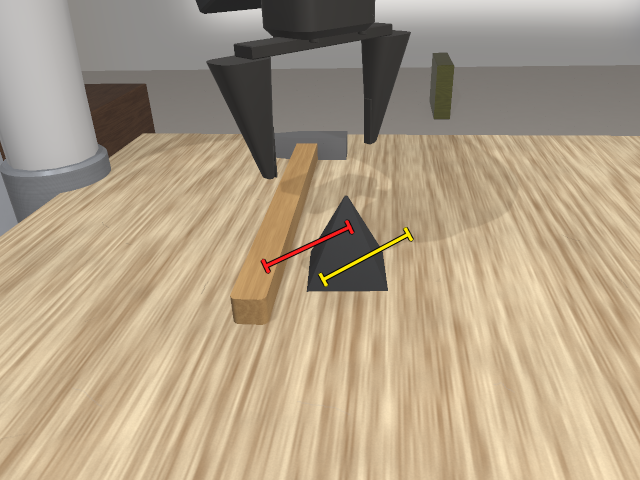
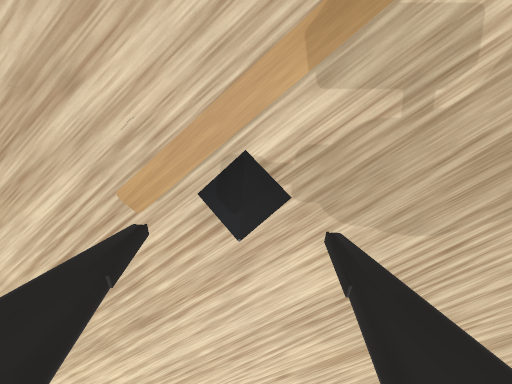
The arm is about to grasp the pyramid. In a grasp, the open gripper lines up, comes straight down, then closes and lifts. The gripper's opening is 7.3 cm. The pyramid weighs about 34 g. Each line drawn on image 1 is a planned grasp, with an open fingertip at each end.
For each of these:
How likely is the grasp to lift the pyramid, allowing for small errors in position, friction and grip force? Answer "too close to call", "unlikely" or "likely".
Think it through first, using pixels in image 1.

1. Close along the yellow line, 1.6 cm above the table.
Open fingertips: (323, 279) and (408, 234)
Way in: clear.
The fingers overlap it by 1.3 cm from their tips.
They meet a corner or a slope.
That's too steep for friction to hold.
Answer: unlikely
